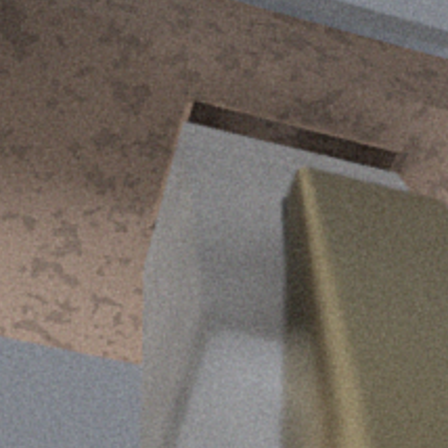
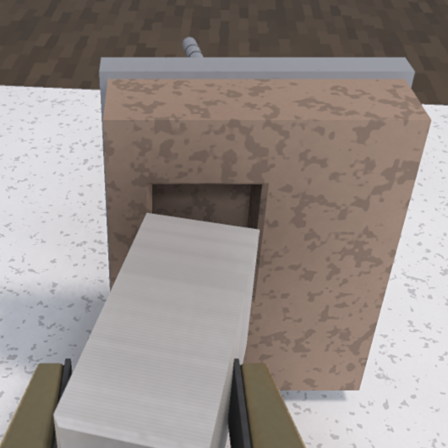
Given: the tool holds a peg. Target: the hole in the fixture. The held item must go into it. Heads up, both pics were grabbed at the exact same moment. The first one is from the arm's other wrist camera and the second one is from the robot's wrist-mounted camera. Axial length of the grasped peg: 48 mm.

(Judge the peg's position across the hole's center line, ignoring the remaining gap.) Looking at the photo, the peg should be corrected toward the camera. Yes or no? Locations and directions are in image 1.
No

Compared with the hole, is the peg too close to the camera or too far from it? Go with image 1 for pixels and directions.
Too close

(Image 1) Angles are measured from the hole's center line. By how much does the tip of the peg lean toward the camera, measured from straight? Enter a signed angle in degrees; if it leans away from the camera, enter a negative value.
-13°

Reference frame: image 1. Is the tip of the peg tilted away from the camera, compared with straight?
Yes

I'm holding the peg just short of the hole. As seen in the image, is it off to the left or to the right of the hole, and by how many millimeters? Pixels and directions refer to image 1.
To the left, 1 mm

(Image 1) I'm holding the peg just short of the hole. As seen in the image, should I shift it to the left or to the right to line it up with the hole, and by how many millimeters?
To the right, 1 mm

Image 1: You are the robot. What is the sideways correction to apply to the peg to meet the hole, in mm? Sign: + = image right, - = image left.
+1 mm

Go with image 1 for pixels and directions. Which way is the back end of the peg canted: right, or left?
It's canted right.

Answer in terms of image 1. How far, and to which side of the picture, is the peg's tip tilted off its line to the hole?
6° to the left
